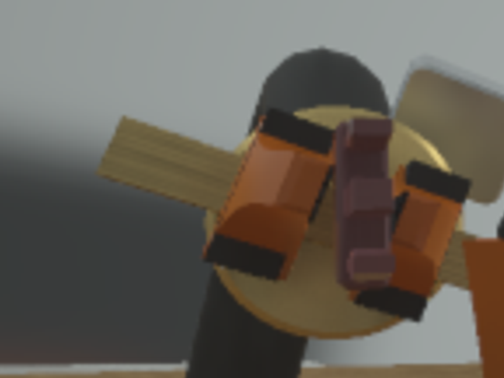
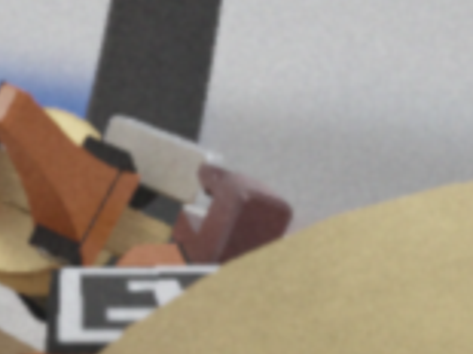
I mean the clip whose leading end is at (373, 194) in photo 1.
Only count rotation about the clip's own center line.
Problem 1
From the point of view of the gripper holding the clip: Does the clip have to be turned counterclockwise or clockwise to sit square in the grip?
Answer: Counterclockwise
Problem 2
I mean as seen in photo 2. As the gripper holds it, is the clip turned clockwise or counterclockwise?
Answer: Clockwise
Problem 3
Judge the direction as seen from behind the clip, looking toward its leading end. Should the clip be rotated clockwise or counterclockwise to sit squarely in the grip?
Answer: Counterclockwise
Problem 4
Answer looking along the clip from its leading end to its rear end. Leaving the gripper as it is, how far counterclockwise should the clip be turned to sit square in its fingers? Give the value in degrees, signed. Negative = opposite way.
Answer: -21
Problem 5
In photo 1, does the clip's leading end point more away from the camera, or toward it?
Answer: Toward
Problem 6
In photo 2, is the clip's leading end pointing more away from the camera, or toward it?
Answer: Away
